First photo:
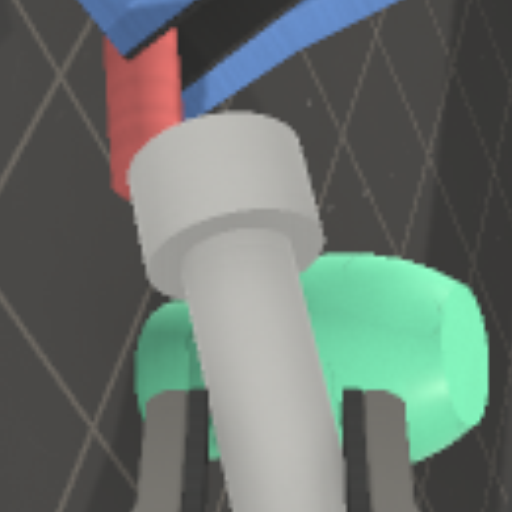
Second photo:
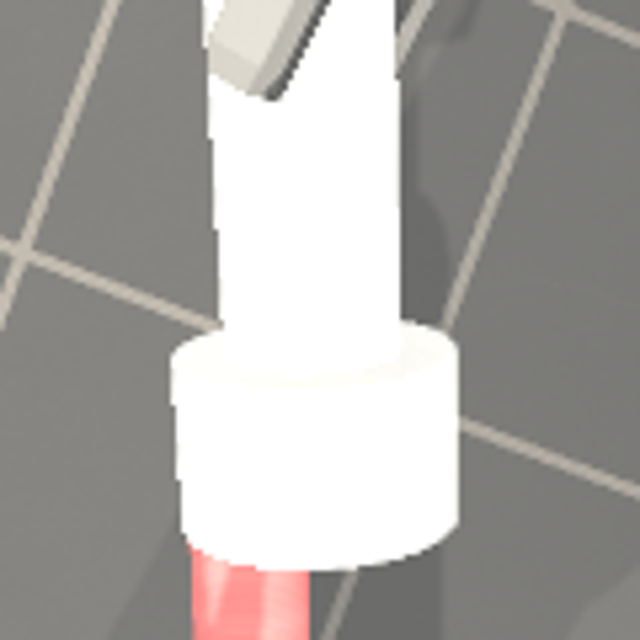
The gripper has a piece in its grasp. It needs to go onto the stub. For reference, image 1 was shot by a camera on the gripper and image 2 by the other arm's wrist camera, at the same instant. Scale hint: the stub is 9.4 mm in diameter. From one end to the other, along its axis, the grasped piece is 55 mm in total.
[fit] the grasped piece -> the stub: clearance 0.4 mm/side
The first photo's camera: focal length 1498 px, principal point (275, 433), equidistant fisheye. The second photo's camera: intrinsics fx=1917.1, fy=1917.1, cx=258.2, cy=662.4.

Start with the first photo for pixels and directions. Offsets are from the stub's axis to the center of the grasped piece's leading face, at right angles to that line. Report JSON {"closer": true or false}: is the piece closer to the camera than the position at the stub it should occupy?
{"closer": true}
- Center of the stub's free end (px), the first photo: (151, 195)

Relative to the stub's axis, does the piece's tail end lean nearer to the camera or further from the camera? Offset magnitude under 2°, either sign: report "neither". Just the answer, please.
neither
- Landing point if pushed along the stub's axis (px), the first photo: (213, 152)
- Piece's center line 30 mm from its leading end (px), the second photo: (303, 105)
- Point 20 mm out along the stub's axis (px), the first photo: (163, 345)
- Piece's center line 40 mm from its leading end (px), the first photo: (287, 480)
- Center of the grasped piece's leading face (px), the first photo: (213, 161)
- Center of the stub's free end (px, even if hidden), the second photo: (247, 509)

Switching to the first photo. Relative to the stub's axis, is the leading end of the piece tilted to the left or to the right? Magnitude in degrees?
Left, 6°
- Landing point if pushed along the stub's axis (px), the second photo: (320, 538)
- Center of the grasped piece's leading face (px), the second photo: (319, 522)
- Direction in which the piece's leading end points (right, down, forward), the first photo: [-0.21, -0.91, 0.36]
